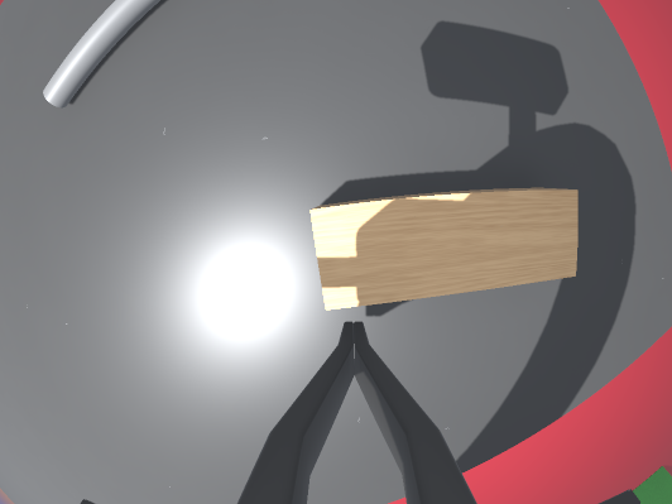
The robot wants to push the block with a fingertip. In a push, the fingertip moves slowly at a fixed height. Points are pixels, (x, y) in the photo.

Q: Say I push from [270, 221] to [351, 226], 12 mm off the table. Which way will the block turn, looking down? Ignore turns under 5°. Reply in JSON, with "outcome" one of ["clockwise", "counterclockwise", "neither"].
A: {"outcome": "neither"}
